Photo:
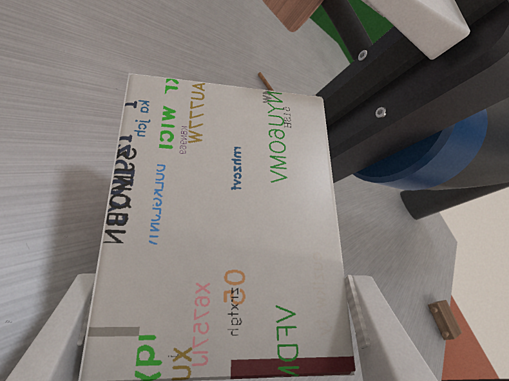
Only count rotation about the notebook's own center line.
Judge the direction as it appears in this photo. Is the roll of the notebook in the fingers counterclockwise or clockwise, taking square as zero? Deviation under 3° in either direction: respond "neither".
clockwise

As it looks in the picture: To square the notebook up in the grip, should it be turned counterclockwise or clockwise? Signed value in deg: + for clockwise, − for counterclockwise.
-8

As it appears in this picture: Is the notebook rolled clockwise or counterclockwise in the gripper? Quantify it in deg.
clockwise, 8°

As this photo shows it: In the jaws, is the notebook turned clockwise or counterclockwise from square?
clockwise
